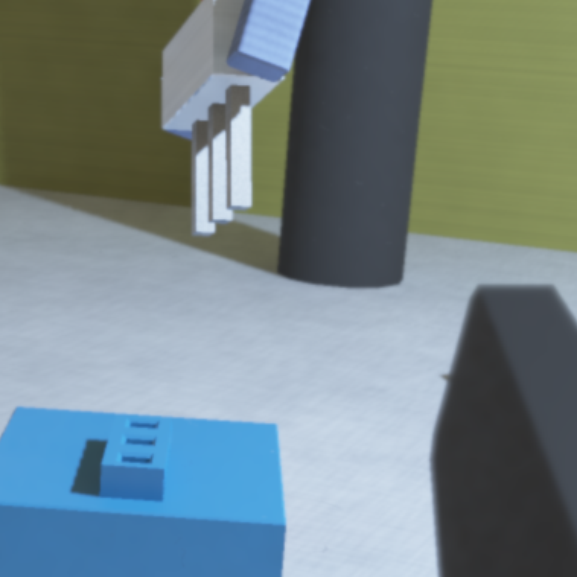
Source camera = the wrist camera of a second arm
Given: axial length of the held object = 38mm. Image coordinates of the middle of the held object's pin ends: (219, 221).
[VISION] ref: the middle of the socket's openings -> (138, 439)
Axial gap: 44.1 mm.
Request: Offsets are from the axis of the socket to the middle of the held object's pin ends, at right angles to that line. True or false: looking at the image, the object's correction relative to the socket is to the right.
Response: False
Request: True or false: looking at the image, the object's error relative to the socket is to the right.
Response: True
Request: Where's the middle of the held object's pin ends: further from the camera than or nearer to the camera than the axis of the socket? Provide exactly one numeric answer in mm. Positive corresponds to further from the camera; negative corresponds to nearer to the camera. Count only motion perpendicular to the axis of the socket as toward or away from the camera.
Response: -3
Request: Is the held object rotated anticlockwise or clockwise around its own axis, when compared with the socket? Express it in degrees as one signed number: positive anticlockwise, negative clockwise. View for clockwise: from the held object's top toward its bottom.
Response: 15.8
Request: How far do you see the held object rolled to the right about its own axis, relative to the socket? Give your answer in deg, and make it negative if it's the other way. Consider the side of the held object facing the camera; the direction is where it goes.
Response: 15.8
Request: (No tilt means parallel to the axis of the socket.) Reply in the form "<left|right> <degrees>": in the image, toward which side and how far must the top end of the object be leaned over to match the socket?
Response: right 3.4
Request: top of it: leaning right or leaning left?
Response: left
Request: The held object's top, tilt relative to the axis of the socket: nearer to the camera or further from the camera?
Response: further
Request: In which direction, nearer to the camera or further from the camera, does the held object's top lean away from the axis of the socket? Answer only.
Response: further
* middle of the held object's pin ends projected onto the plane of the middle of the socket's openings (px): (204, 447)
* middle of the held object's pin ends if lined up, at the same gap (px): (151, 215)
